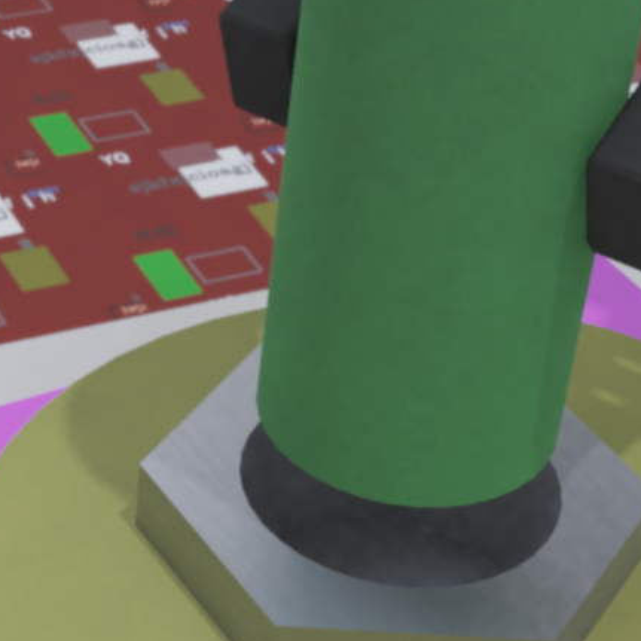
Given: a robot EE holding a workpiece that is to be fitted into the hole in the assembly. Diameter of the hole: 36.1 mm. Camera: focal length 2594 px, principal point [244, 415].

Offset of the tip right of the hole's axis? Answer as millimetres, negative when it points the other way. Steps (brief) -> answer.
Tip at [407, 409], hole at [400, 479]
Gap along the axis ≈ 10.7 mm
Pushed straight in, it lands at [395, 484]
Its miss has a component of 4.6 px left
Scale that way ≈ 9.02 px/mm
Offset = 4.6 / 9.02 = 0.5 mm
Final answer: -0.5

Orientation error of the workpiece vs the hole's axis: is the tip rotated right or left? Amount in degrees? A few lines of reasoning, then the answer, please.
Tip at [407, 409]
30 mm back along its center line: [445, 176]
If it were straight, that would be at [444, 175]
The difference has a component of 0.7 px right
At about 9.89 px/mm, that's 0.7 / 9.89 = 0.1 mm
Its tail end leans asin(0.1 / 30) = 0° that way
Final answer: 0°

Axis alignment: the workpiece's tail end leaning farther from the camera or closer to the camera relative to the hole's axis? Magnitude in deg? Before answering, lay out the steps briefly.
Tip at [407, 409]
30 mm back along its center line: [445, 176]
If it were straight, that would be at [444, 175]
The difference has a component of 0.2 px closer to the camera
At about 5.24 px/mm, that's 0.2 / 5.24 = 0.0 mm
Its tail end leans asin(0.0 / 30) = 0° that way
Final answer: 0°

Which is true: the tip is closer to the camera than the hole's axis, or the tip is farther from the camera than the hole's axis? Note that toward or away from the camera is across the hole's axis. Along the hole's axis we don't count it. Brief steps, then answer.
Tip at [407, 409], hole at [400, 479]
Gap along the axis ≈ 10.7 mm
Pushed straight in, it lands at [395, 484]
Its miss has a component of 6.2 px closer to the camera
Scale that way ≈ 5.63 px/mm
Offset = 6.2 / 5.63 = 1.1 mm
Final answer: Closer

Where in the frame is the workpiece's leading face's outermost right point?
[558, 433]

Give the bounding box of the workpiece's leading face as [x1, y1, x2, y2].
[257, 319, 558, 507]

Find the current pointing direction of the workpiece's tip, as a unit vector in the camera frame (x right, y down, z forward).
[-0.09, 0.79, 0.61]
